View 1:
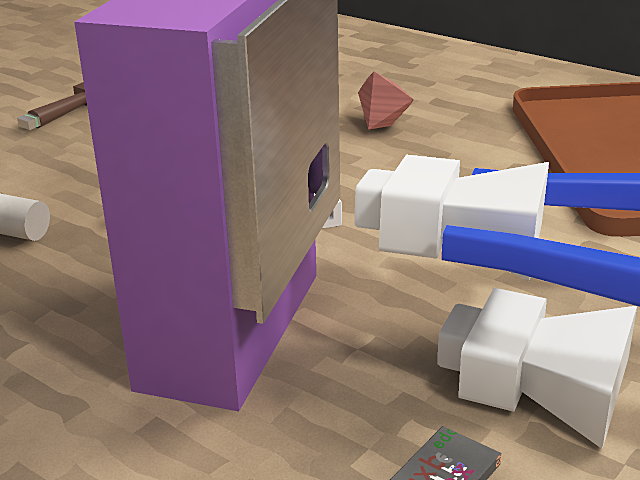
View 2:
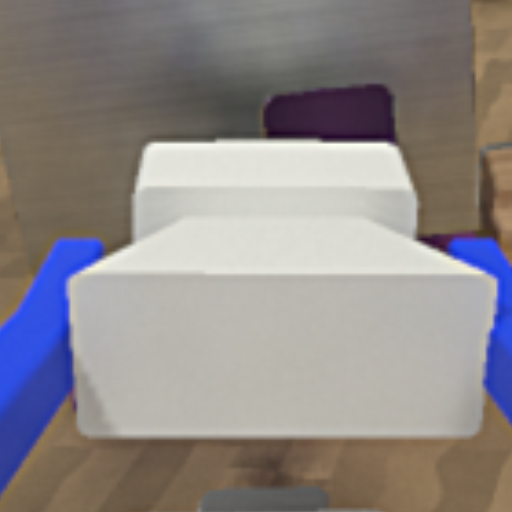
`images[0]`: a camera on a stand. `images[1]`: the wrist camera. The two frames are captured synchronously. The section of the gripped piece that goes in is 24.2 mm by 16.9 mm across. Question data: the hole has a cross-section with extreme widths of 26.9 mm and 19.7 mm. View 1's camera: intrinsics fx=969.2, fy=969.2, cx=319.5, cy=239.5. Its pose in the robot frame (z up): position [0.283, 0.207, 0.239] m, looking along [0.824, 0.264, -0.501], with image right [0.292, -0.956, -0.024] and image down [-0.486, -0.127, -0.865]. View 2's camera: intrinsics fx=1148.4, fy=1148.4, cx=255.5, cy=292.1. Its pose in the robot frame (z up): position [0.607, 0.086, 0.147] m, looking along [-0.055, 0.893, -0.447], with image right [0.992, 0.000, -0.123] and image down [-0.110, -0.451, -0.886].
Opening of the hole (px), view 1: (319, 176)
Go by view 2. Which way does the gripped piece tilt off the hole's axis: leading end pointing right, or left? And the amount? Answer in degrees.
Left, 1°
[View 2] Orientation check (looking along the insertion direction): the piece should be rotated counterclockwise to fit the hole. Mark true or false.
True
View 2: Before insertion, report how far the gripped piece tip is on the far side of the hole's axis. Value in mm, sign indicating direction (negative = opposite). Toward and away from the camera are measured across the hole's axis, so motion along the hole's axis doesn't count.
0.2
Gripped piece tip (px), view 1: (362, 197)
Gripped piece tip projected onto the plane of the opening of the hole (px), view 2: (268, 144)
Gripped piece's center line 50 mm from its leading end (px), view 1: (494, 213)
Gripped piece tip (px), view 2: (269, 181)
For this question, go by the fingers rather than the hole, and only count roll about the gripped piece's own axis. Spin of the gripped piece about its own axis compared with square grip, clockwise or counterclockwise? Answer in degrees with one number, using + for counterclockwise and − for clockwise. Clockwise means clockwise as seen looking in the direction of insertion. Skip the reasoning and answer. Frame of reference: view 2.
-1
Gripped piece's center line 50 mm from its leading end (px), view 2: (277, 303)
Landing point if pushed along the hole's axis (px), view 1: (309, 190)
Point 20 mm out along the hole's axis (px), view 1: (367, 181)
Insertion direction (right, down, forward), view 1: [-0.96, -0.13, 0.26]
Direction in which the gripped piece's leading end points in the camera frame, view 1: [-0.96, -0.13, 0.25]
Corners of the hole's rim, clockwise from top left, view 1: (328, 140), (329, 183), (309, 213), (308, 168)
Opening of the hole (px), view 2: (330, 136)
